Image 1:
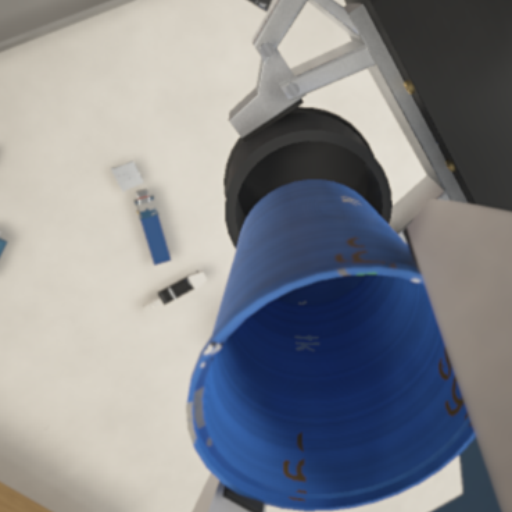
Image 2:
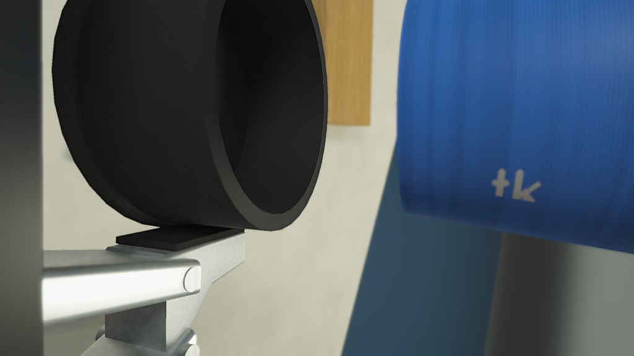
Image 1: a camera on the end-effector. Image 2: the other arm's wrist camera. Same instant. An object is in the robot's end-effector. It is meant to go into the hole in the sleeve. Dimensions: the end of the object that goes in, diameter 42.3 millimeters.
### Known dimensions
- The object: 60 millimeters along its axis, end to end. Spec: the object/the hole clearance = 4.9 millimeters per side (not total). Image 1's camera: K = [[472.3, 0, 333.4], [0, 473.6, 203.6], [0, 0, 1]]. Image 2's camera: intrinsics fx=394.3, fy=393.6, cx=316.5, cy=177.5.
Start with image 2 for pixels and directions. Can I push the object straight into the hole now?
Yes. It's lined up and straight, so push it straight in.
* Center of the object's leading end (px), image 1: (311, 246)
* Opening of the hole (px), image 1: (310, 212)
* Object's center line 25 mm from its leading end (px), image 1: (323, 294)
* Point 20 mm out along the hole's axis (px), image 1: (318, 239)
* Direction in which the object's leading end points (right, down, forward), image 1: [-0.16, -0.40, 0.90]
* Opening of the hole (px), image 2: (284, 95)
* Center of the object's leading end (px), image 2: (413, 108)
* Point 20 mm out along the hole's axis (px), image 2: (375, 92)
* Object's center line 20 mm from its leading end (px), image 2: (525, 106)
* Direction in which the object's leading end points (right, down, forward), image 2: [-0.94, -0.04, 0.34]
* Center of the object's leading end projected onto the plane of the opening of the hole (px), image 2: (287, 110)
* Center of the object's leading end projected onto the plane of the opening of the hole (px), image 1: (301, 208)
